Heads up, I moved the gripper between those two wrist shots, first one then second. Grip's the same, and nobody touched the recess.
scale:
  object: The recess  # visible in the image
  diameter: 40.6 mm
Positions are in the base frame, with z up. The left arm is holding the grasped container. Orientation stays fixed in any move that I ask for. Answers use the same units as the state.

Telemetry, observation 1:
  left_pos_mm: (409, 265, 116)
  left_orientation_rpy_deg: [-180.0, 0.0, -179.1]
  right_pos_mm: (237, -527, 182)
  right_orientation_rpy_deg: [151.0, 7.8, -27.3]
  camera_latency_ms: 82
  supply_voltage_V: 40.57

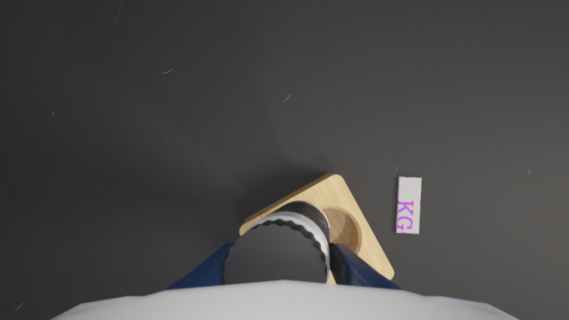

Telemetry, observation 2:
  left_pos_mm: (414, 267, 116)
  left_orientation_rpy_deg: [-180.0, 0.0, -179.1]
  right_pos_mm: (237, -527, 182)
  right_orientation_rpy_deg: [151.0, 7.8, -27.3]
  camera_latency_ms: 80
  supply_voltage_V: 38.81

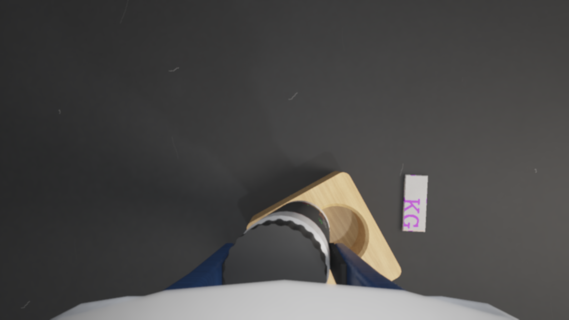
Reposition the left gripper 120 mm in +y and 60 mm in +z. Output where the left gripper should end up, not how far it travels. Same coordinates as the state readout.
(414, 387, 176)
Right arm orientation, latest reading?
[151.0, 7.8, -27.3]
